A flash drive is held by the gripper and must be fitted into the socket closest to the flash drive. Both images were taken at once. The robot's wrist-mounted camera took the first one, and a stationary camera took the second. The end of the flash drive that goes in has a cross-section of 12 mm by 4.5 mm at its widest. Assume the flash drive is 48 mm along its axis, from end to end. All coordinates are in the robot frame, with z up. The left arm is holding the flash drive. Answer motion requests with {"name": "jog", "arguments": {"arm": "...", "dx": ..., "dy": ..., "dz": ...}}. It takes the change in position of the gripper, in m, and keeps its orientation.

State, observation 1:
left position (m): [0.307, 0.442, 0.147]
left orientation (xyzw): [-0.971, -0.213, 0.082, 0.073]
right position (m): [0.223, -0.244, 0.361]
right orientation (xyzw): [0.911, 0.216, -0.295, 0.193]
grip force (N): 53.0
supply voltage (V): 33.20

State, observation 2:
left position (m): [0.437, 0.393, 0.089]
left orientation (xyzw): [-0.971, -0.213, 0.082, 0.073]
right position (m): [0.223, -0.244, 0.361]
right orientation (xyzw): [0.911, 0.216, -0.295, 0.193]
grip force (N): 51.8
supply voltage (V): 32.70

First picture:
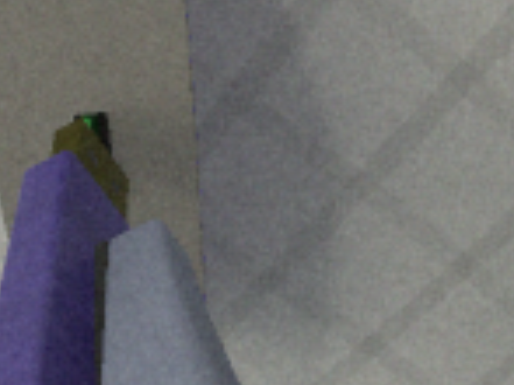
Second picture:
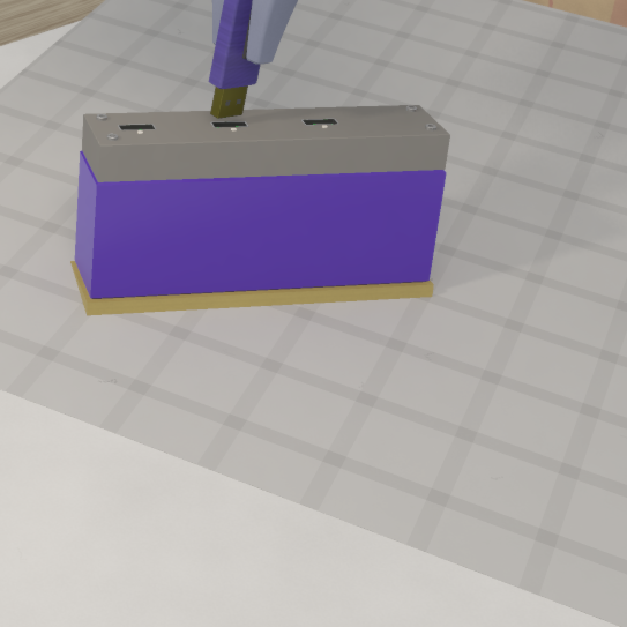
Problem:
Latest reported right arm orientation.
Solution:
[0.911, 0.216, -0.295, 0.193]

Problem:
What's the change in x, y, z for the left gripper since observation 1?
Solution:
[0.130, -0.049, -0.058]

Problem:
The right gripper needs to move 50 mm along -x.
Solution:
{"name": "jog", "arguments": {"arm": "right", "dx": -0.050, "dy": 0.000, "dz": 0.000}}
